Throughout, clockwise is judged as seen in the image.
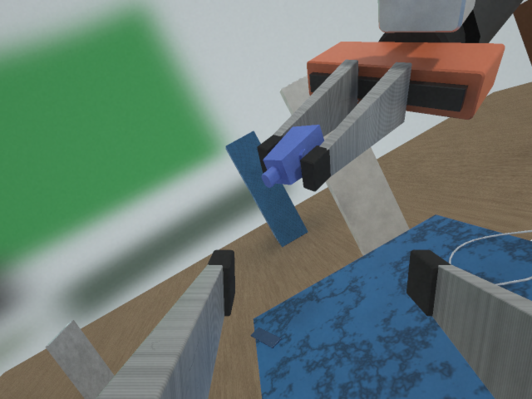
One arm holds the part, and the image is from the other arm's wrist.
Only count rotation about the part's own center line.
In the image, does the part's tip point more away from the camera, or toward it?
toward

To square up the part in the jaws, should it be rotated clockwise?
yes

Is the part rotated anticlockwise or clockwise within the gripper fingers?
anticlockwise
